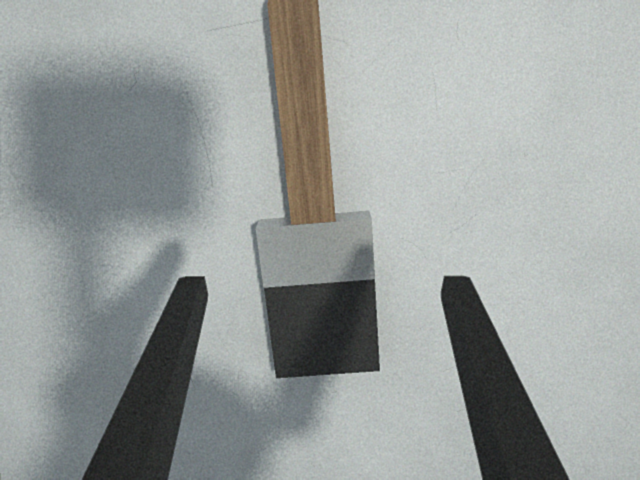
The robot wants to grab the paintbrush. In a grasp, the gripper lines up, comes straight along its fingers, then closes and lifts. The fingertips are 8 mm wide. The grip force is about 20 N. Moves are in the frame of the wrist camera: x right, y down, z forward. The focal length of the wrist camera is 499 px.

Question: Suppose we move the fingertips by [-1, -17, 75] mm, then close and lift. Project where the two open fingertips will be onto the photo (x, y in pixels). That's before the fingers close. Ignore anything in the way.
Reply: [245, 229] and [396, 228]

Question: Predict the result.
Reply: It's held firmly, and lifts cleanly.

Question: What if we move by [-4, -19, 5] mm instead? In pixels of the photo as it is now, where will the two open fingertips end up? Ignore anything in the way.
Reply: [196, 214] and [423, 213]

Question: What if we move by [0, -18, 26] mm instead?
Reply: [224, 222] and [422, 222]

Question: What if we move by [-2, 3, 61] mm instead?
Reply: [235, 278] and [397, 278]

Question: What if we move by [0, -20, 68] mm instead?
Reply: [244, 219] and [400, 219]

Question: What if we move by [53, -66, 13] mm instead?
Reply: [395, 58] and [609, 57]

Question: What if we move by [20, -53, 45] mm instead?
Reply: [291, 126] and [468, 125]

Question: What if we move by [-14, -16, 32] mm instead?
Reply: [186, 227] and [376, 226]
